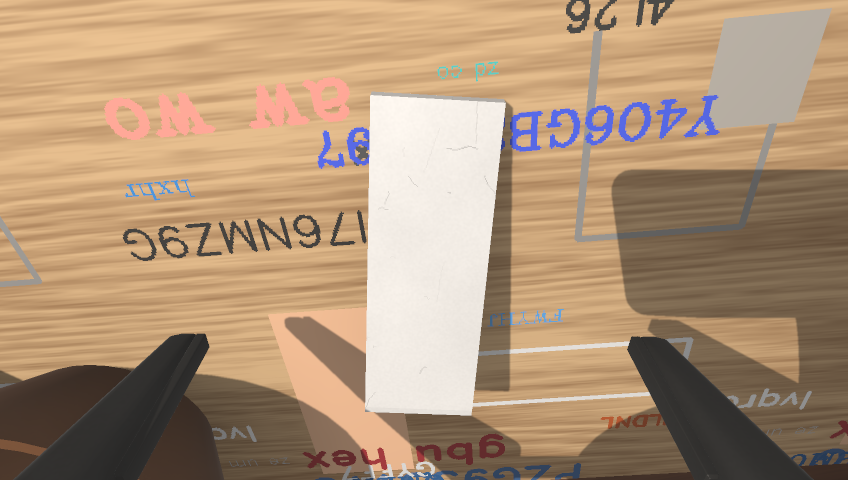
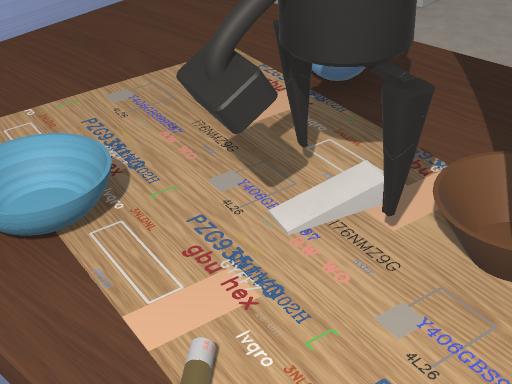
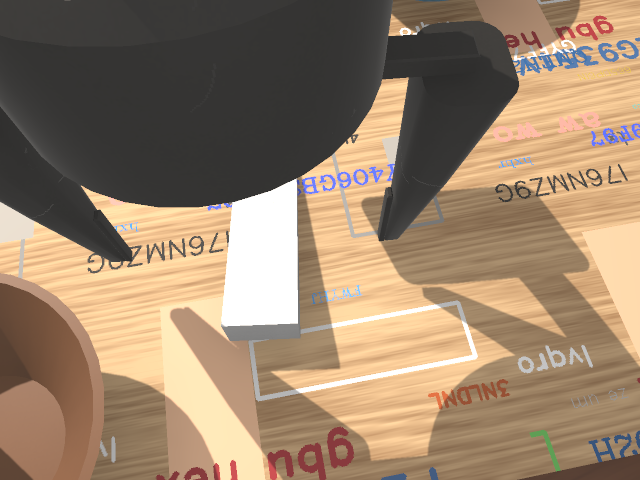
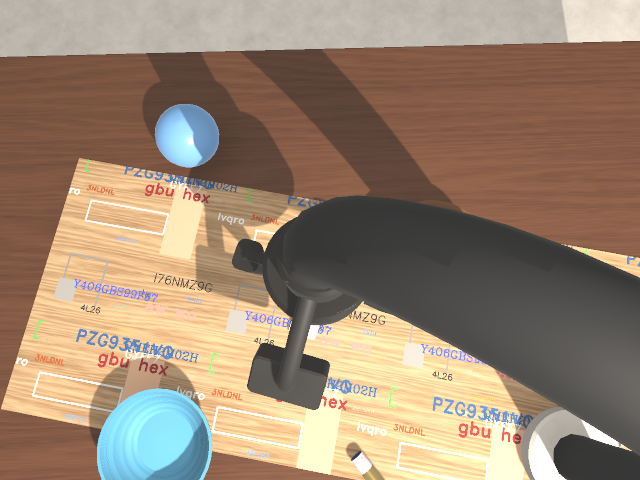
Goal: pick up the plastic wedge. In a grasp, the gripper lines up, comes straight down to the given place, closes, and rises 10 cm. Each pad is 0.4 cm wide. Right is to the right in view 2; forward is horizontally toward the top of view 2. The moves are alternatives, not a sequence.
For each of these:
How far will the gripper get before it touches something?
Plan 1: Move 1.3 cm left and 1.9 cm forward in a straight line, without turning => All the way
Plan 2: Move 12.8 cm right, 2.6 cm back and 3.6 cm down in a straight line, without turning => About 1.9 cm
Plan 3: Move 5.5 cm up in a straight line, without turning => All the way
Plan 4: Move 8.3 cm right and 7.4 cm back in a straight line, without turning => About 2.7 cm
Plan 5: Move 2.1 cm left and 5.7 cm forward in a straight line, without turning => All the way
